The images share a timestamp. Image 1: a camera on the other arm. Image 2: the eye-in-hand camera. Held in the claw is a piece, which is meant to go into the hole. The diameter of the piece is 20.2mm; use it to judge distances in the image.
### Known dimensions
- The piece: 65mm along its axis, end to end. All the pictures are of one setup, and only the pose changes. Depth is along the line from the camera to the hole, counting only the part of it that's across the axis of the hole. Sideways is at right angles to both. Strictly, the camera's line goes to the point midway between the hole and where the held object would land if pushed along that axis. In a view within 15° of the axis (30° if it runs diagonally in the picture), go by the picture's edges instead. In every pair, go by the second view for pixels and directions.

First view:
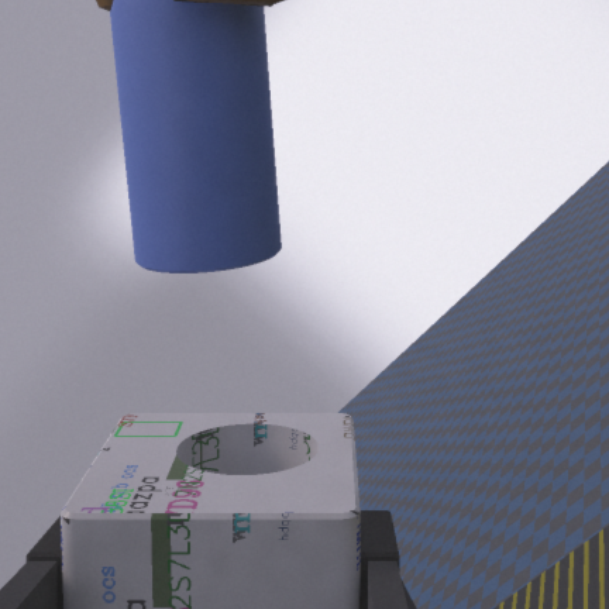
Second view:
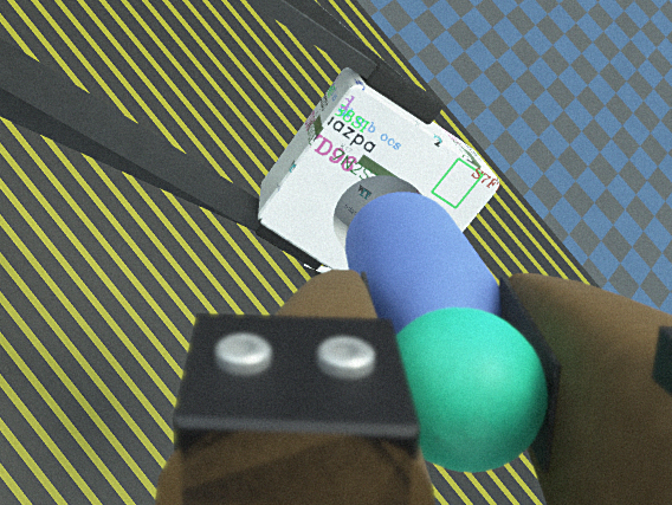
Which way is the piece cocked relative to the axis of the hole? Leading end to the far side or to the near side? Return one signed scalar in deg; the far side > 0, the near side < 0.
5

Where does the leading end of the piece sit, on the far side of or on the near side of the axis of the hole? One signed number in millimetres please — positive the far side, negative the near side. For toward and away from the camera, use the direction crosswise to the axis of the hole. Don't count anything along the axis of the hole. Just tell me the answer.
-5.2

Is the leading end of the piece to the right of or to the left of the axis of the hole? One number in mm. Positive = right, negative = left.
2.2

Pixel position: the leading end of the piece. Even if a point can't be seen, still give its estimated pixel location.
(401, 245)

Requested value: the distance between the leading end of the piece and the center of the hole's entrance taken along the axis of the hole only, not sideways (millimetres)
28.5 mm

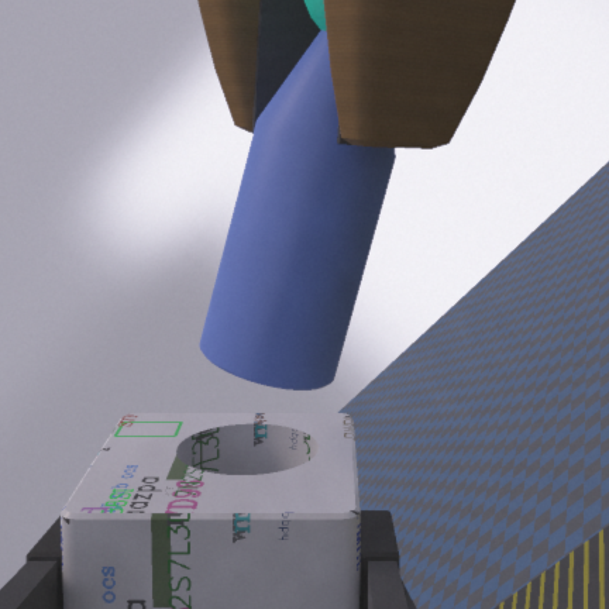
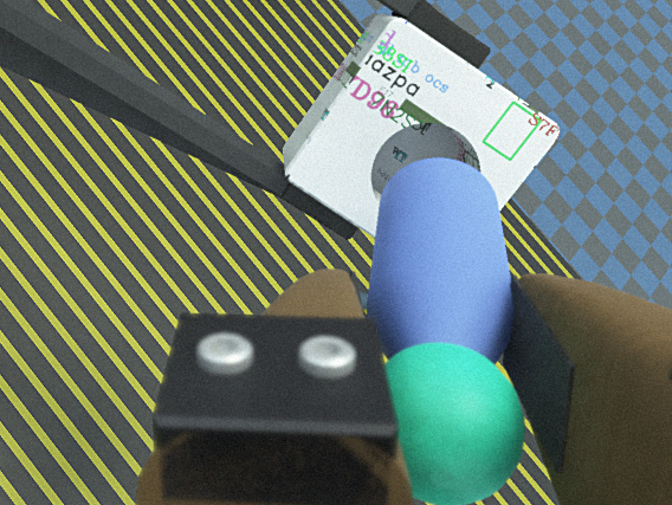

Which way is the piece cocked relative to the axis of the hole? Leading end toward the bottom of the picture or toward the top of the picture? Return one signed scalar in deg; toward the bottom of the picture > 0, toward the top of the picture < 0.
-11

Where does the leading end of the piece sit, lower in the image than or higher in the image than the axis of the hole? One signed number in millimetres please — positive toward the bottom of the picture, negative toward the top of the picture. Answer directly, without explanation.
3.2

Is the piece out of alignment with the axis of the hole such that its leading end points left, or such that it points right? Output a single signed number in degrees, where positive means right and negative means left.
10

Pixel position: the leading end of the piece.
(437, 209)

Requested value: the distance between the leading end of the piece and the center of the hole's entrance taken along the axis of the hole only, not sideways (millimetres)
12.1 mm

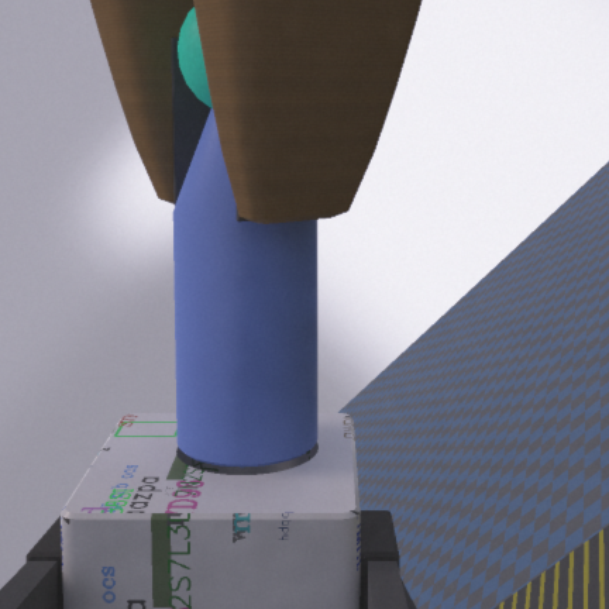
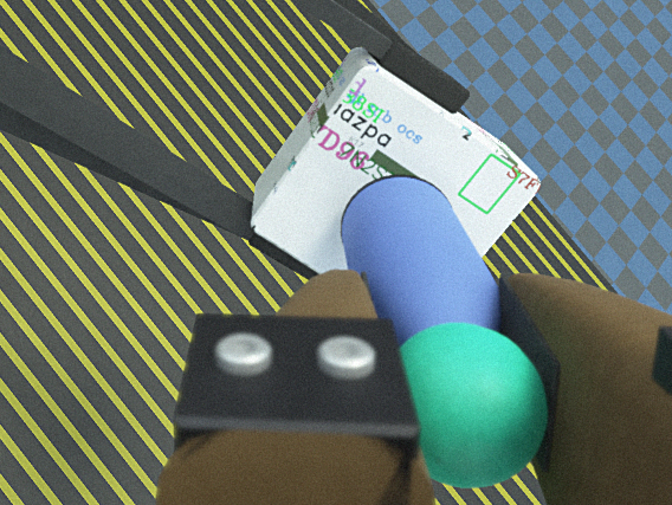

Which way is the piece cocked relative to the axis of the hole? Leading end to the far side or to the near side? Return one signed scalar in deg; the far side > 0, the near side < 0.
0

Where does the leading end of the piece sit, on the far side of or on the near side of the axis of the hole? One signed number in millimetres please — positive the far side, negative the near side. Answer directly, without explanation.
0.0

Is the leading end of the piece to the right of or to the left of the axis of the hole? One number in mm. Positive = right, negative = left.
0.0

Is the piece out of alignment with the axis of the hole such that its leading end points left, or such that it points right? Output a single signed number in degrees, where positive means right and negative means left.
0

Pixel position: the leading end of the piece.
(398, 230)

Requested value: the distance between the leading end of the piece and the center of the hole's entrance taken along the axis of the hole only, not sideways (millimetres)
0.9 mm

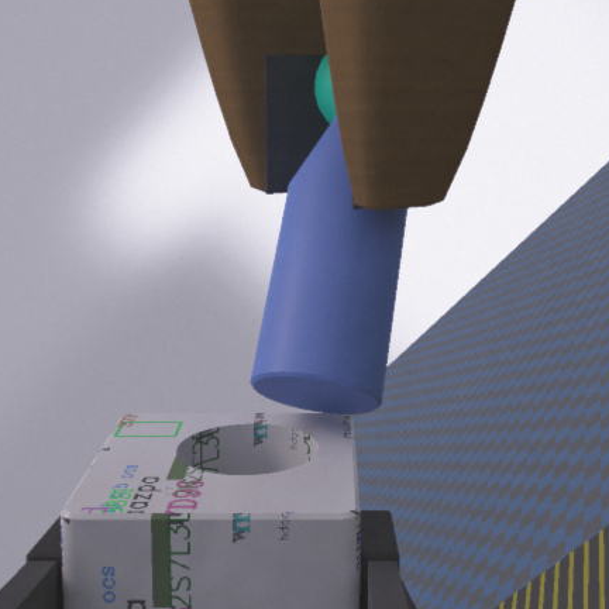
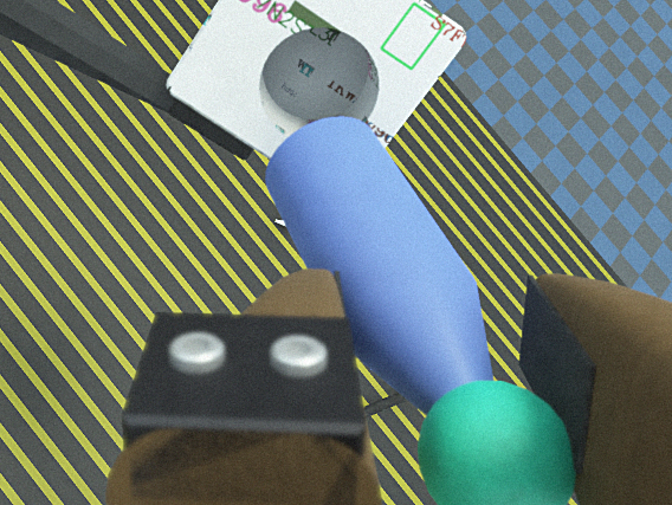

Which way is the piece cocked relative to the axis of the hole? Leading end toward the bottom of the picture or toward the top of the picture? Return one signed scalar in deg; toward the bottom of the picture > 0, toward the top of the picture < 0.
-25

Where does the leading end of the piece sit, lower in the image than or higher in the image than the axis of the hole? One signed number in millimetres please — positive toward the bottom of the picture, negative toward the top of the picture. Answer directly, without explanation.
11.9

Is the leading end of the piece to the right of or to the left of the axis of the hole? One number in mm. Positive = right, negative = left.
0.6

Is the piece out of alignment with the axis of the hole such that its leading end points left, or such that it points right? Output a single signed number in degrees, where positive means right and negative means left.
-21

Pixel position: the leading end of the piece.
(320, 162)

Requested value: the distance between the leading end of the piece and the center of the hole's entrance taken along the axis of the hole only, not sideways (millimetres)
5.4 mm

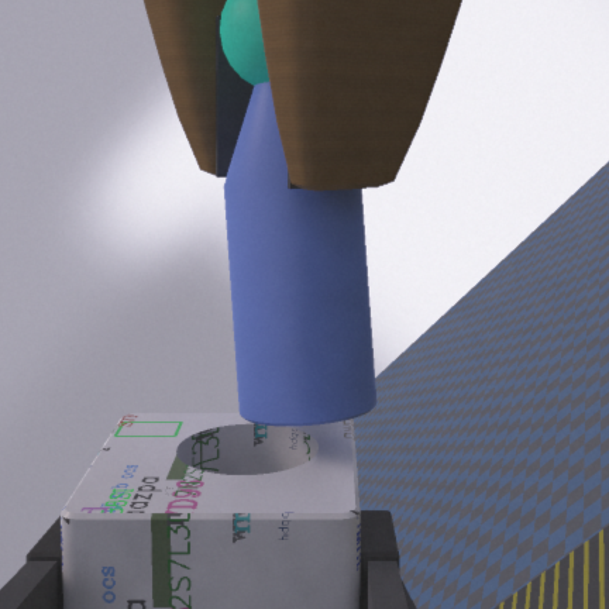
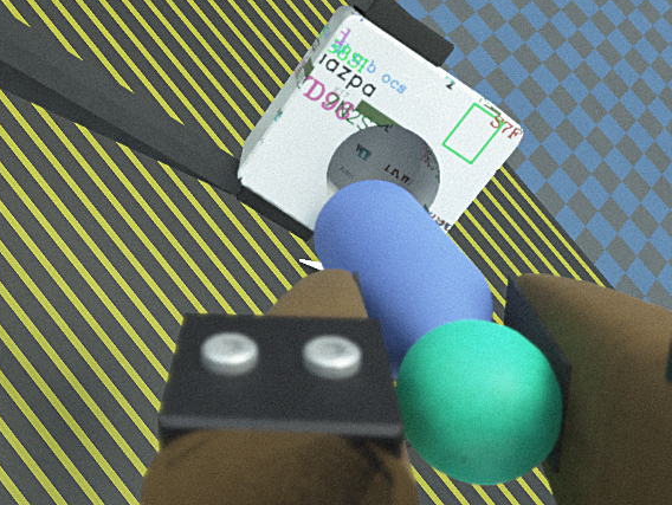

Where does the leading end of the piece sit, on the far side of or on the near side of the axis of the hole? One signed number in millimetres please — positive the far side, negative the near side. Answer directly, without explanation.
7.4

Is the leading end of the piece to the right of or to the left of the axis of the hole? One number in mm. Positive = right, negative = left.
-5.3

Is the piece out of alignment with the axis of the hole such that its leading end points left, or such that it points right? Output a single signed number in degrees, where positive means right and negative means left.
-7

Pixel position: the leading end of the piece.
(369, 232)

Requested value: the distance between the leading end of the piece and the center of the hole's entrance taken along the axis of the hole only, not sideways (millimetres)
4.7 mm

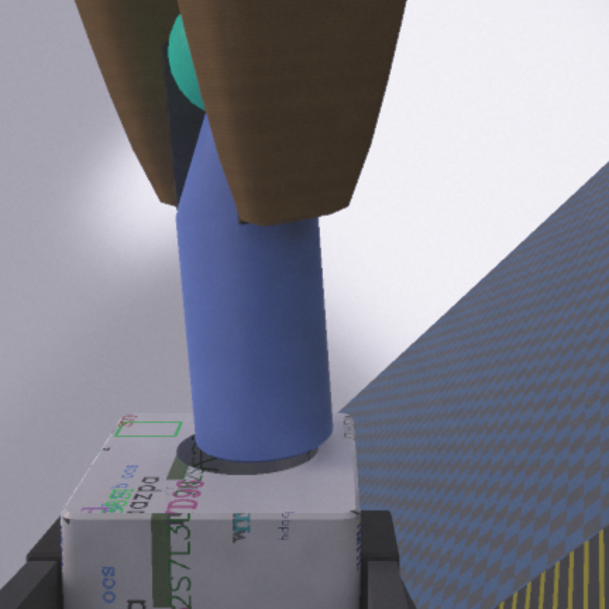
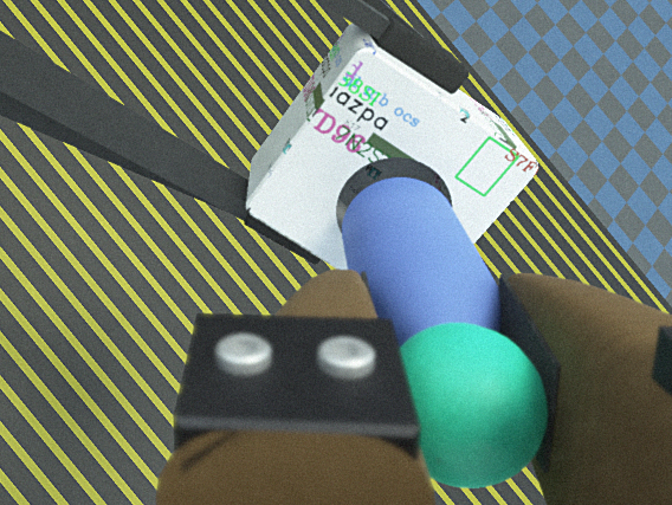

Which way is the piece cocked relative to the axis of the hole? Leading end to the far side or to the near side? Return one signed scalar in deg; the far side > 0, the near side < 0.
4

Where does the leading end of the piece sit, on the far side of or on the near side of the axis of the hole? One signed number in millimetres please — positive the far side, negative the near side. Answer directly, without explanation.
3.5

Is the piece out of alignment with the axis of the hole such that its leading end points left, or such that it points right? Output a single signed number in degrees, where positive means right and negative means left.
-1

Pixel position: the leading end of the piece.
(398, 230)

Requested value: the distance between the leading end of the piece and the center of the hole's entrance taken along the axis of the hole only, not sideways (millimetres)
0.9 mm
